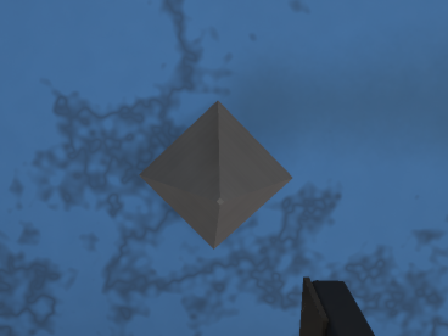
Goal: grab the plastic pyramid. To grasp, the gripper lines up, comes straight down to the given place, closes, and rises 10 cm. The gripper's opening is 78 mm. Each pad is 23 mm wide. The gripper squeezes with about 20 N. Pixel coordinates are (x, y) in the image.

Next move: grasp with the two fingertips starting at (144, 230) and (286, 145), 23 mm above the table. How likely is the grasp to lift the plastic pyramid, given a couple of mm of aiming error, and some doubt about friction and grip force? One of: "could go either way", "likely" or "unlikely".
could go either way
